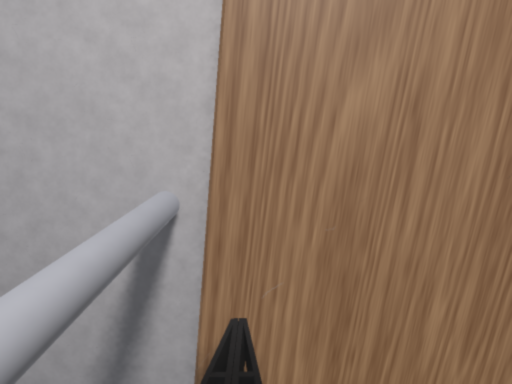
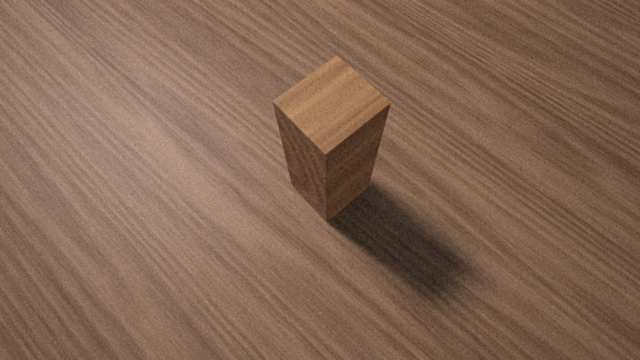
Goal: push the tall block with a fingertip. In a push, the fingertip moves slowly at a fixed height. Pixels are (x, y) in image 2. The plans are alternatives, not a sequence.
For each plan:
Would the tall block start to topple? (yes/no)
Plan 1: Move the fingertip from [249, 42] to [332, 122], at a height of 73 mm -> yes
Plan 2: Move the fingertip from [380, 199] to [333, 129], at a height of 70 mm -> yes
